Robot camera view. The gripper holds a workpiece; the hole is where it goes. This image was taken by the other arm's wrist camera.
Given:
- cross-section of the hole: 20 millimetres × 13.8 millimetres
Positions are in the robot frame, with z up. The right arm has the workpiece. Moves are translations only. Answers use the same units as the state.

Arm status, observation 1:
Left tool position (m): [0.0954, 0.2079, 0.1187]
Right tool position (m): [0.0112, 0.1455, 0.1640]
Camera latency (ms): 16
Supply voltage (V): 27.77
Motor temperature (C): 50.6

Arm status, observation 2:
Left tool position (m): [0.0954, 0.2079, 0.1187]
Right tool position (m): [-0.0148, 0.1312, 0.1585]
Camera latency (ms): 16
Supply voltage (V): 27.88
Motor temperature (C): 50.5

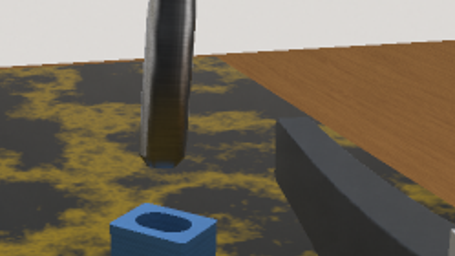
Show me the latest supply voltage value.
27.88 V

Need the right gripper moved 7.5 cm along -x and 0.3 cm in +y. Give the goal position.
[-0.0898, 0.1342, 0.1585]

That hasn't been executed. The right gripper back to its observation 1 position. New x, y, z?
[0.0112, 0.1455, 0.1640]
